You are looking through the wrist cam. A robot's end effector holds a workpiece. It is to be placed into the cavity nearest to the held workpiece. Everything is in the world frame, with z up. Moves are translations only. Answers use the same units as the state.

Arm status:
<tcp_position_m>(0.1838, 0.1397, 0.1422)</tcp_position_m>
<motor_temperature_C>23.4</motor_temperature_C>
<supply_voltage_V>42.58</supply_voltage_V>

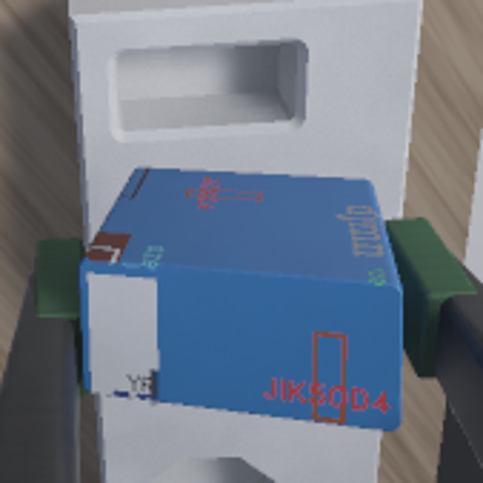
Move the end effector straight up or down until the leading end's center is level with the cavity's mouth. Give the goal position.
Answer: (0.1838, 0.1397, 0.0905)

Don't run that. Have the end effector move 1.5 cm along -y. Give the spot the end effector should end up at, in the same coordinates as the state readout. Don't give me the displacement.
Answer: (0.1838, 0.1247, 0.1422)
